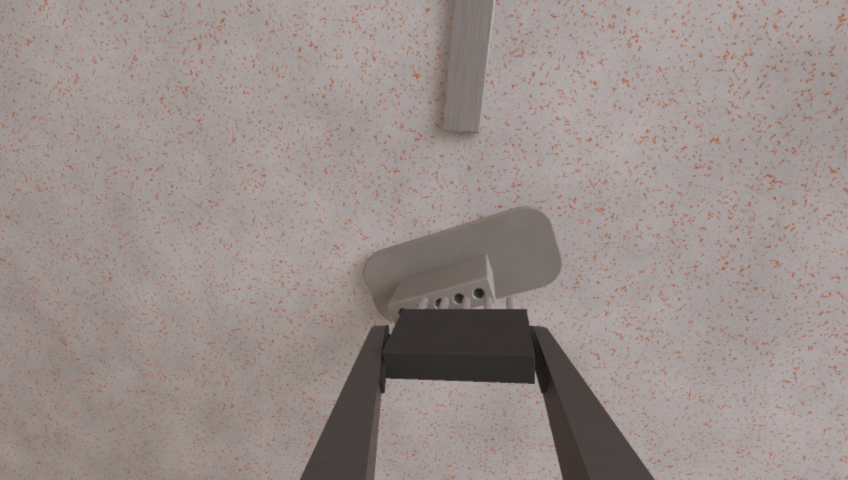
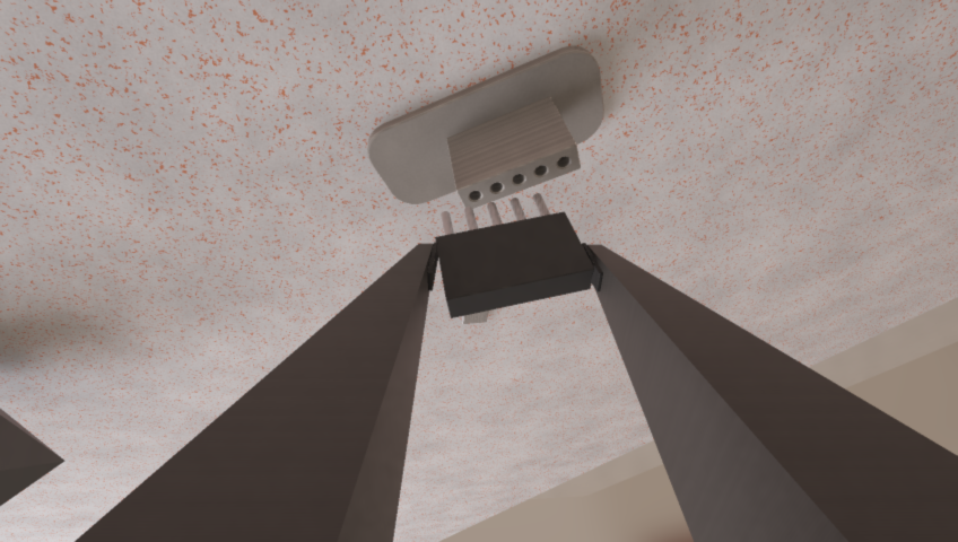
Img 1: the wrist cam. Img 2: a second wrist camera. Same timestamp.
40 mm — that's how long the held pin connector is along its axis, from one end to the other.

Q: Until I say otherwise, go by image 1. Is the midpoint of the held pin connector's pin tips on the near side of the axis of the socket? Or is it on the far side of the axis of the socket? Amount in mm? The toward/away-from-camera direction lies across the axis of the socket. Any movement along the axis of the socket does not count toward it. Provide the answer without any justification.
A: near side, 6.3 mm
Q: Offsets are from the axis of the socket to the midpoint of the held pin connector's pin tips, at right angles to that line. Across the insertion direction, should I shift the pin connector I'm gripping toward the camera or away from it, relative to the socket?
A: I should shift it away from the camera.
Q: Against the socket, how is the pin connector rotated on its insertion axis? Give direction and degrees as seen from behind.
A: Clockwise 14°
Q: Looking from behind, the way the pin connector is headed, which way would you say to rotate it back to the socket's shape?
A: Counterclockwise.
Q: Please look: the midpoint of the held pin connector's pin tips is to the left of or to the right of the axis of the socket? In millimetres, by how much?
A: right, 9.8 mm
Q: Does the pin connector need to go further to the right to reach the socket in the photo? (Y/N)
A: N
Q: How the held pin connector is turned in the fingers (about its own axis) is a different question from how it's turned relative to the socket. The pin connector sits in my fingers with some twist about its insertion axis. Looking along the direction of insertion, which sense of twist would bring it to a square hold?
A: Clockwise
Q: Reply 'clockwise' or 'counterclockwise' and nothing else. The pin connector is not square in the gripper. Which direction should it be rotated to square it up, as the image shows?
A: clockwise
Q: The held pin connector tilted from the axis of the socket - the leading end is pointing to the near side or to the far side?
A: near side
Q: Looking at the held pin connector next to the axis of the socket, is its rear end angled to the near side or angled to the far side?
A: far side
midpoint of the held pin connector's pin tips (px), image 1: [466, 300]
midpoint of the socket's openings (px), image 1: [439, 304]
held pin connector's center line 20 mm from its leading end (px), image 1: [462, 329]
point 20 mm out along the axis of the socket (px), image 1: [433, 328]
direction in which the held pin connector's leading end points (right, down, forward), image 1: [0.17, -0.31, 0.93]
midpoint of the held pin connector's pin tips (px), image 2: [491, 205]
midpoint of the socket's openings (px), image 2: [518, 179]
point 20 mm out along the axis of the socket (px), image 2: [532, 219]
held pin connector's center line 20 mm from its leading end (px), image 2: [504, 245]
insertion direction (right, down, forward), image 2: [-0.16, -0.76, 0.62]
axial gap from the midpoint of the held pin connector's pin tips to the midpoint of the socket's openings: 6.2 mm
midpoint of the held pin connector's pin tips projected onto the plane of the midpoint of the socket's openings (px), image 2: [488, 194]
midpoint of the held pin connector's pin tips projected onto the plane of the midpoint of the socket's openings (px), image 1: [466, 294]
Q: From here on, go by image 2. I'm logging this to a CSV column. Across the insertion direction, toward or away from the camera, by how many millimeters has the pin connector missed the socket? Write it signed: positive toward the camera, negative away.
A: -1.8
